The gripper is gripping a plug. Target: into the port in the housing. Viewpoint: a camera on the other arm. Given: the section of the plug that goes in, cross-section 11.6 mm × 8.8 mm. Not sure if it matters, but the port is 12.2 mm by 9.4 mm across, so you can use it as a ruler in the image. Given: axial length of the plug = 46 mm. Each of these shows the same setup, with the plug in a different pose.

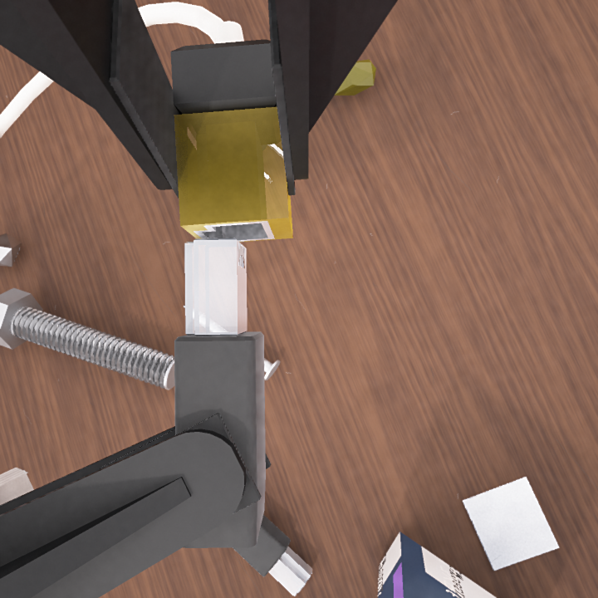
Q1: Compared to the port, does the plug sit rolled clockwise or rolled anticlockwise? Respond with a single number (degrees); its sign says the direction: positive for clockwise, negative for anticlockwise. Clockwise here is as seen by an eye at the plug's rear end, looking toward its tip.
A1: 0
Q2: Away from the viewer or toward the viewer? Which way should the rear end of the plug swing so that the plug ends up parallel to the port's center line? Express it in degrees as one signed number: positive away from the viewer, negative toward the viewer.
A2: -3
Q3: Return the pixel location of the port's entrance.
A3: [242, 232]
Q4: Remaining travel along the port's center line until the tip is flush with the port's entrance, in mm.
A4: 1 mm

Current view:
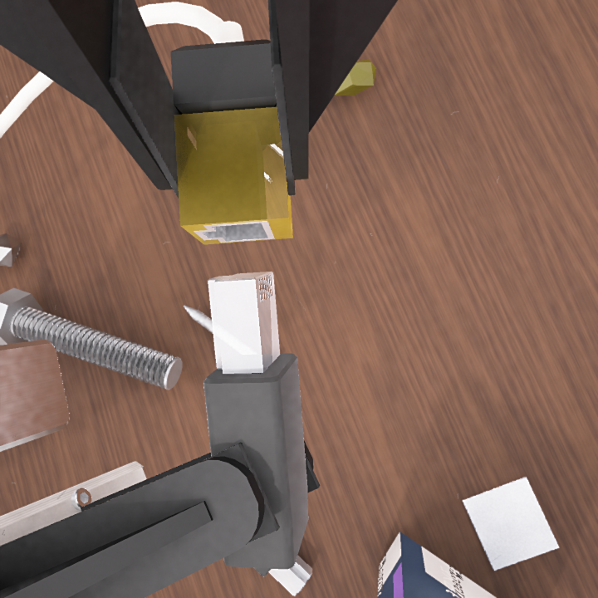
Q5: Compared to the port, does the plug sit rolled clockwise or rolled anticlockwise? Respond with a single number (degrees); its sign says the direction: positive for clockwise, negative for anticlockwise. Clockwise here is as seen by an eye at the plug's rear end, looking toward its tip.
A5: -10
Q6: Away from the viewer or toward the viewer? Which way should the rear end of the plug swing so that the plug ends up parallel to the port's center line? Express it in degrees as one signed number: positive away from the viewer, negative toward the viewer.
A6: -11
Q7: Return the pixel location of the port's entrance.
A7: [242, 232]
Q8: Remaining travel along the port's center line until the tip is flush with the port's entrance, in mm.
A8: 6 mm

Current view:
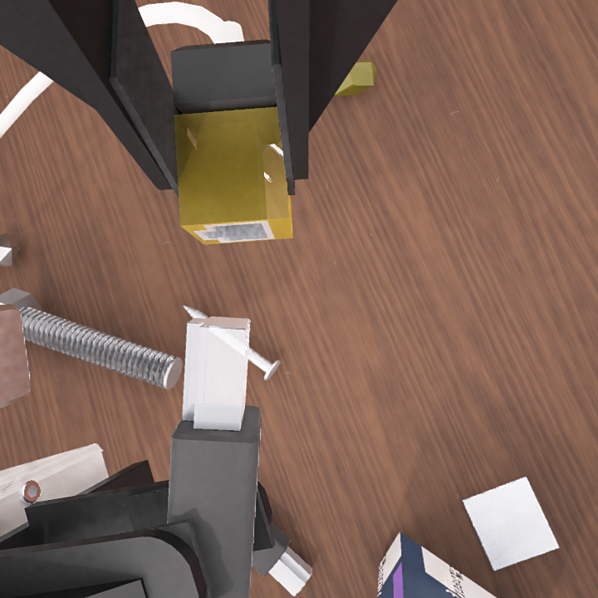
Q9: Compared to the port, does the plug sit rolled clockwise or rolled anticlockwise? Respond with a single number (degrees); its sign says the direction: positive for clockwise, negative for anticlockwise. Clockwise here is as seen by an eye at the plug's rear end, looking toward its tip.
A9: 4
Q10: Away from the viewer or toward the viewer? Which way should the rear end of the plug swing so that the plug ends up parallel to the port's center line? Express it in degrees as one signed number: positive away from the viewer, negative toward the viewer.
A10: -9
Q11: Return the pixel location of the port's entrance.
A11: [242, 232]
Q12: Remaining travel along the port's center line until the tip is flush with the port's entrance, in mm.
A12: 14 mm

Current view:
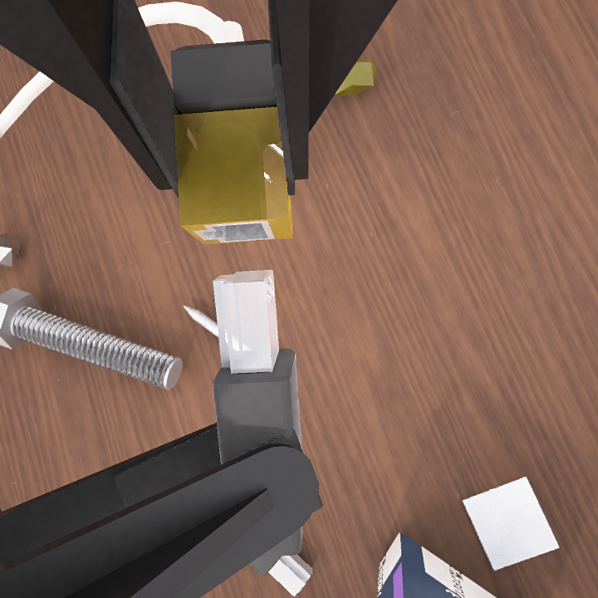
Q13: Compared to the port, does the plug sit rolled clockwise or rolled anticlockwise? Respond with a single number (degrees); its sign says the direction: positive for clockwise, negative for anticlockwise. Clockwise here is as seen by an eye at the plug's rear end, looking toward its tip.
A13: -3
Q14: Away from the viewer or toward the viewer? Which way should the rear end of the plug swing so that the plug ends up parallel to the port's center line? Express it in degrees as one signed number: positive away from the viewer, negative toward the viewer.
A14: -14
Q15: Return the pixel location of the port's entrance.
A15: [242, 232]
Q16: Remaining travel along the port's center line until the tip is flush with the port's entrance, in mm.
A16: 6 mm

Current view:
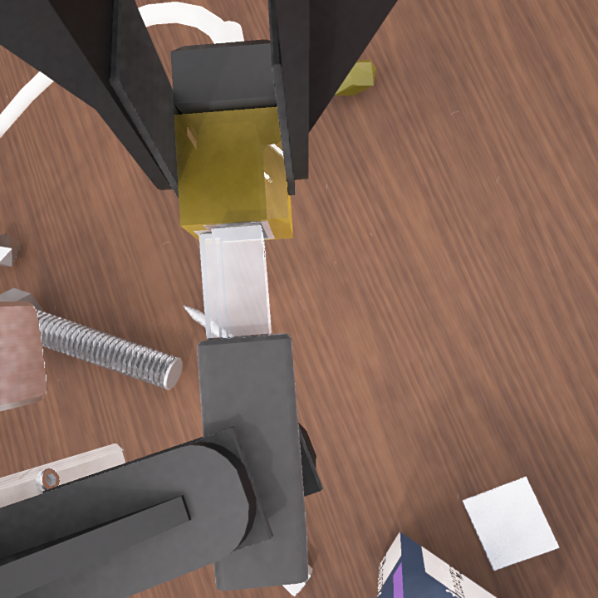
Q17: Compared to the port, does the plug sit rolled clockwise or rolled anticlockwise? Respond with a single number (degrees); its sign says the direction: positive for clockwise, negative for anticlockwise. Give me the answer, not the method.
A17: 3
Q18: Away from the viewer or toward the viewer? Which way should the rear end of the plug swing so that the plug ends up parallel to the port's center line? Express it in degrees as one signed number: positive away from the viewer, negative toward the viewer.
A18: 0
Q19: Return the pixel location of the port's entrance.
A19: [242, 232]
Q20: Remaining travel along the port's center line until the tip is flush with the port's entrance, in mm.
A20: 1 mm

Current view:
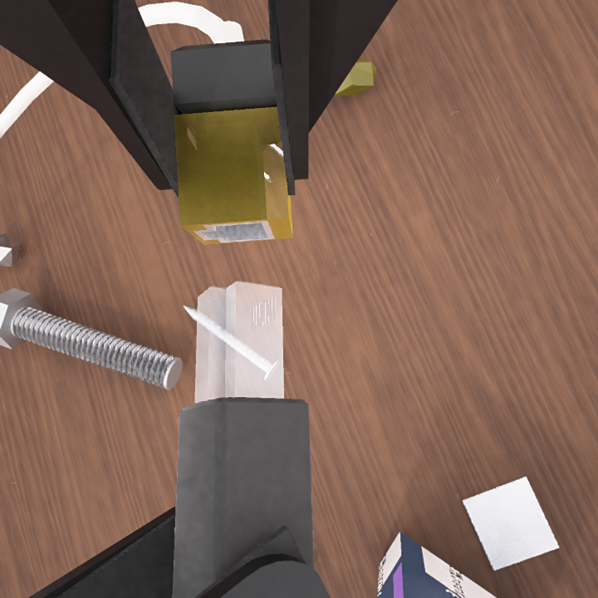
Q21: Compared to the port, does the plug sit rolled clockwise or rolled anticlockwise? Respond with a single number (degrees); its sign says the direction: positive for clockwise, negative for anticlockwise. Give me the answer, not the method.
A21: 32
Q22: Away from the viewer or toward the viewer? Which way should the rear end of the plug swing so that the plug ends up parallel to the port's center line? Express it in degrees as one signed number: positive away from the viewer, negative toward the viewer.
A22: 13
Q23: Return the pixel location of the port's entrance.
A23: [242, 232]
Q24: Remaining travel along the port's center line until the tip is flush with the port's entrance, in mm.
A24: 10 mm

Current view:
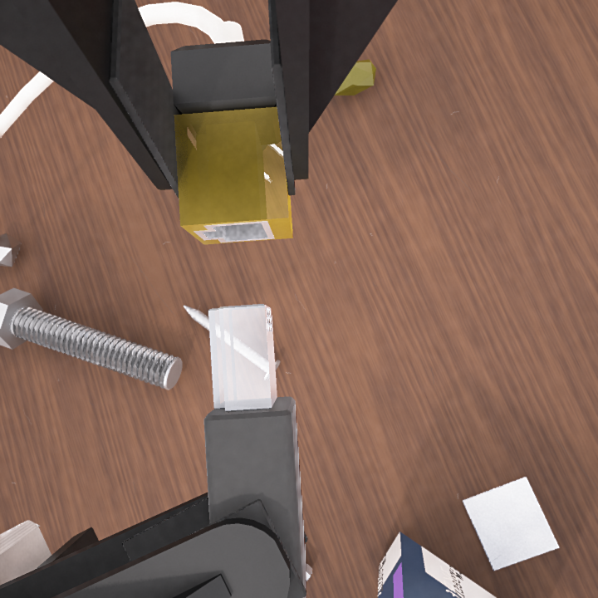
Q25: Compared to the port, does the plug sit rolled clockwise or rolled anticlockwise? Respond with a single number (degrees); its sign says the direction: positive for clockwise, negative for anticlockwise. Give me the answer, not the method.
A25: 0
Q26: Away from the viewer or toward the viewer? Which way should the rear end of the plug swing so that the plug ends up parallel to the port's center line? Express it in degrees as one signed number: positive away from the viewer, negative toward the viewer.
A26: 0
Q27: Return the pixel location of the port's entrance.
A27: [242, 232]
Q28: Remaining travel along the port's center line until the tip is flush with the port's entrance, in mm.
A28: 12 mm

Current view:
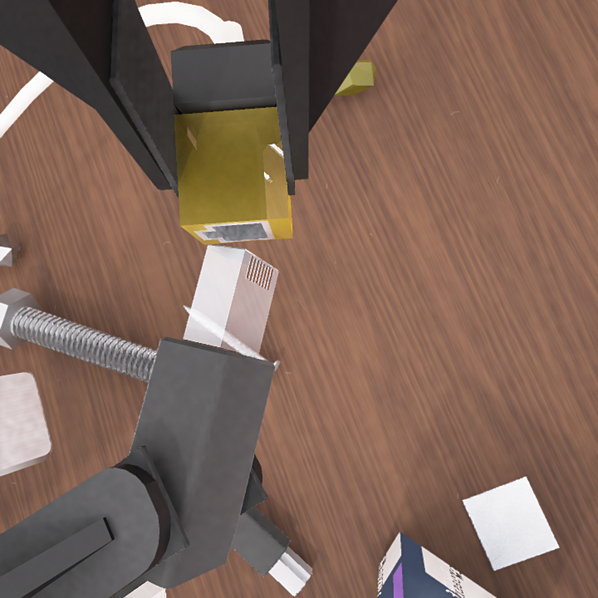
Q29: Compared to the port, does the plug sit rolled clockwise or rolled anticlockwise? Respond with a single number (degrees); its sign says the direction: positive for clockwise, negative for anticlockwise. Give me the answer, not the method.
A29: -22
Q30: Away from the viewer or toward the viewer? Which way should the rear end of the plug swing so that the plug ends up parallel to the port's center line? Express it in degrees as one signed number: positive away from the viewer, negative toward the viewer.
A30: 3
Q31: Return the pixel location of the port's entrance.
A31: [242, 232]
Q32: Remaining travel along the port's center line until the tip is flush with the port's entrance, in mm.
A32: 4 mm
